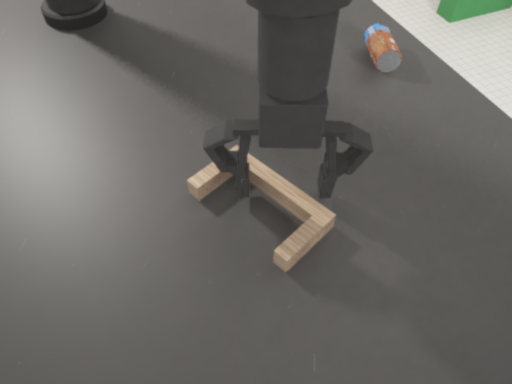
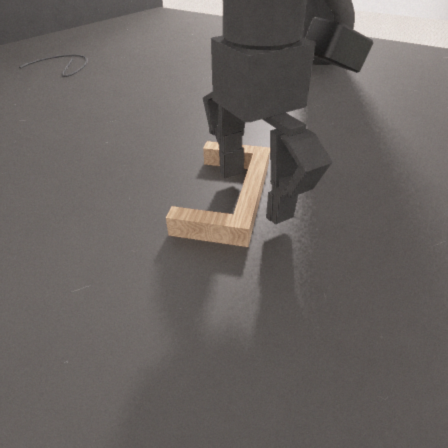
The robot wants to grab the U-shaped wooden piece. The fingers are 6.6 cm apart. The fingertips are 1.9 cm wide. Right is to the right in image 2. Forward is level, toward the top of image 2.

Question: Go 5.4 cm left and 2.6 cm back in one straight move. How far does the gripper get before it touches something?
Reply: About 1.3 cm
